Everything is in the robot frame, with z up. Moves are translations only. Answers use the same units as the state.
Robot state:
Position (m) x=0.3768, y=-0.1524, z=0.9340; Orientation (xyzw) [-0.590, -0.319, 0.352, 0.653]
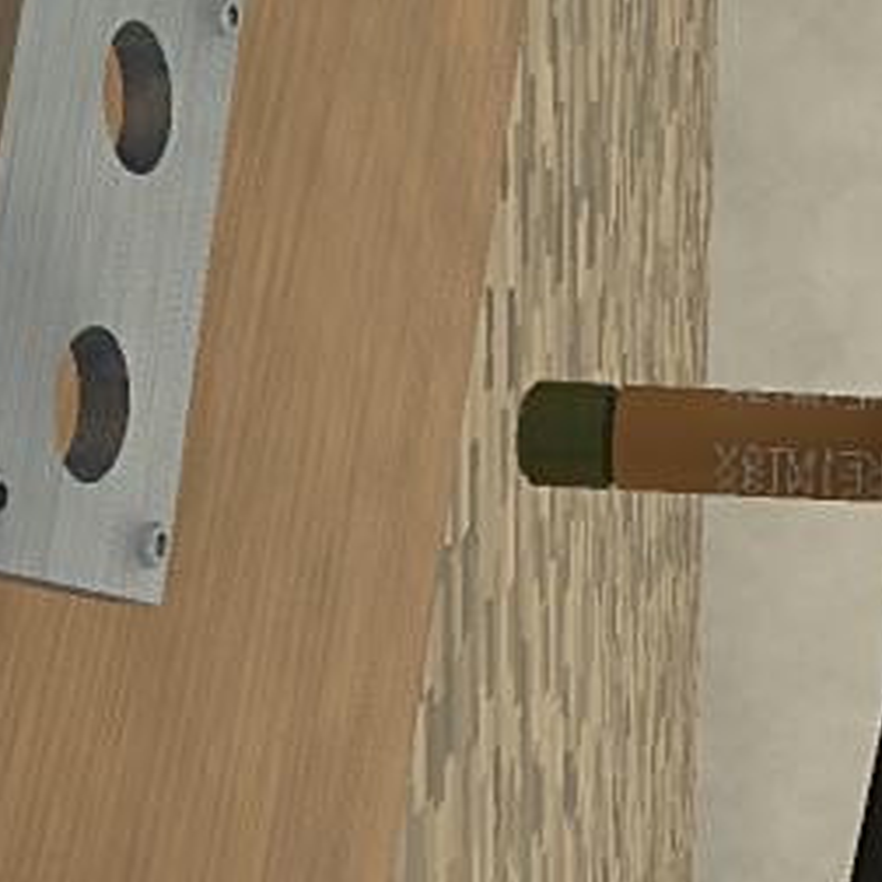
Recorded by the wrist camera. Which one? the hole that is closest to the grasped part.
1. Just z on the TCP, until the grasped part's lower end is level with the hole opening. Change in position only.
x=0.0000, y=0.0000, z=-0.0384

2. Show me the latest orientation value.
[-0.590, -0.319, 0.352, 0.653]
